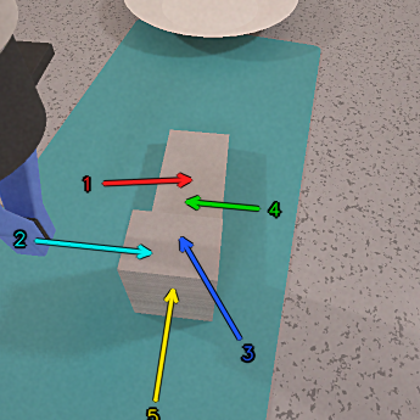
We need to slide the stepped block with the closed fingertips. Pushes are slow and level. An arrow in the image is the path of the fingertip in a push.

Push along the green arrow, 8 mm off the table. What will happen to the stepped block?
It slides, and turns counterclockwise by about 25° (seen from above).
